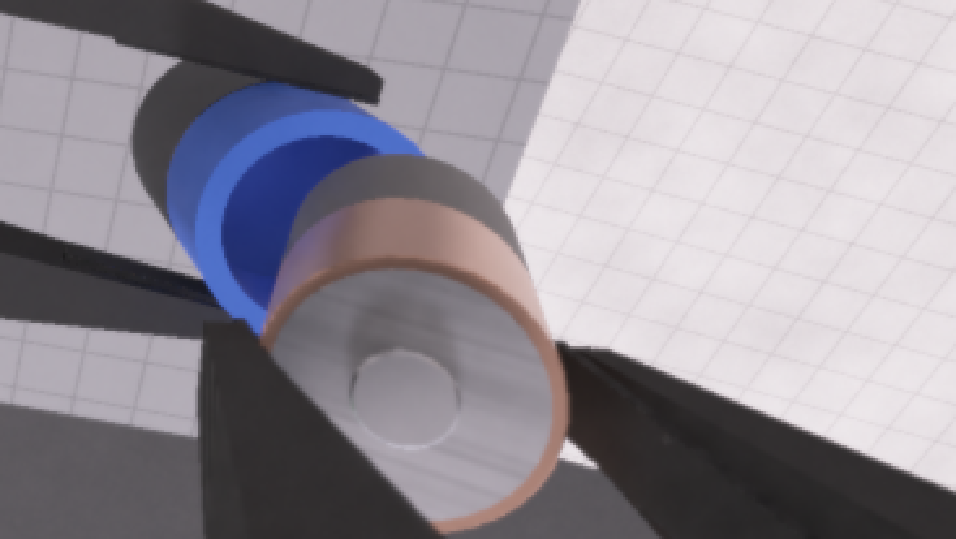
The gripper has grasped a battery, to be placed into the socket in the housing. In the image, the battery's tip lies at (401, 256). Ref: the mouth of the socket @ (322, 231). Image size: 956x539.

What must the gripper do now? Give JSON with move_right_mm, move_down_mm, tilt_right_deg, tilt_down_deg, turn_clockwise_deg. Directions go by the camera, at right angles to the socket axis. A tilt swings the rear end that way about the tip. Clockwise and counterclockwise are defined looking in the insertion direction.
{"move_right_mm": -3.9, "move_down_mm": 2.7, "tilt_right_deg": 19, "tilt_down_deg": 2, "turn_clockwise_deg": 0}

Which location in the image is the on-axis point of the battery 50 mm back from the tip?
(404, 395)

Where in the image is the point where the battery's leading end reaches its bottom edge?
(393, 356)

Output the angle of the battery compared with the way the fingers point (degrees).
19°

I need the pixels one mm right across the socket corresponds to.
7.5

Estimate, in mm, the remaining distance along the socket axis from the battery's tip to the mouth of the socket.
19 mm

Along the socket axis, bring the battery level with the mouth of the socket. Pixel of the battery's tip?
(352, 213)
